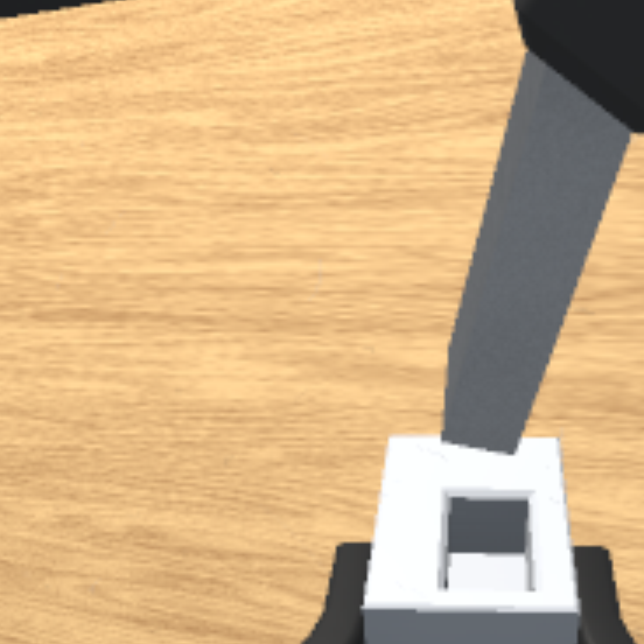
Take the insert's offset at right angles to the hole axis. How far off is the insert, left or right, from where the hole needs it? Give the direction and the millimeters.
1.8 mm left
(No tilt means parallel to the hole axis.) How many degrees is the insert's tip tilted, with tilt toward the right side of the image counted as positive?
-13°
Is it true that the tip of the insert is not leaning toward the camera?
Yes
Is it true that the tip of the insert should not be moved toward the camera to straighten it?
No
